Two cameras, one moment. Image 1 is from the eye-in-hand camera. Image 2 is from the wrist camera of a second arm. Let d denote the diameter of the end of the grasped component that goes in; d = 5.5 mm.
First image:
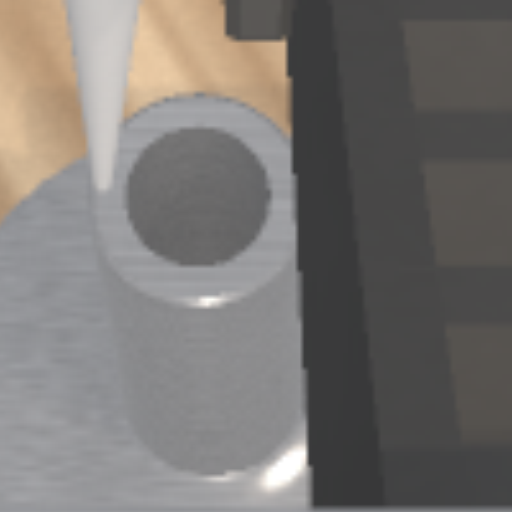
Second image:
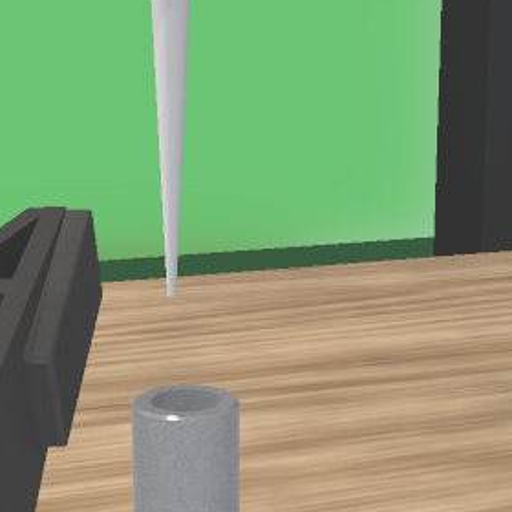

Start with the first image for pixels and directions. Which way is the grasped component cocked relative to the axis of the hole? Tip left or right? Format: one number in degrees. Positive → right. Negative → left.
-3
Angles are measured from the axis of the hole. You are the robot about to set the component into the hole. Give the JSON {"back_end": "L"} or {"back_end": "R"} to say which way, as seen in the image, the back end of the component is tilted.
{"back_end": "R"}
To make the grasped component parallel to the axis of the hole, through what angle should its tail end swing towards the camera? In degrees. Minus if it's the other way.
1
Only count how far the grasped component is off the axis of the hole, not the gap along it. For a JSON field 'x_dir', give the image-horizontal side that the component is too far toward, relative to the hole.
left
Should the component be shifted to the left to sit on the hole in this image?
No
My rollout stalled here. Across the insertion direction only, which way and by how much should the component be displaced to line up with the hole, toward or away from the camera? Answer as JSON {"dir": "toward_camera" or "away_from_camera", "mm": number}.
{"dir": "away_from_camera", "mm": 2.4}
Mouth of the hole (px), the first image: (197, 196)
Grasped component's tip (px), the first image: (102, 181)
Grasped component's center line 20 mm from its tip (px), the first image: (102, 58)
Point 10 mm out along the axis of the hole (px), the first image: (193, 145)
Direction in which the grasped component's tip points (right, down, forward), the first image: [0.00, 0.48, 0.88]
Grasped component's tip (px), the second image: (171, 295)
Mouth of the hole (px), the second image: (185, 400)
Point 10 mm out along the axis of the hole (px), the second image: (184, 325)
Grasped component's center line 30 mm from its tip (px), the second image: (171, 65)
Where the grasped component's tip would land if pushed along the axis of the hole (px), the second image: (172, 386)
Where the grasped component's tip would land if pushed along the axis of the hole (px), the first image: (112, 243)
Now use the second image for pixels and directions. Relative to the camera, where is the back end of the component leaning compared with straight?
Toward the camera
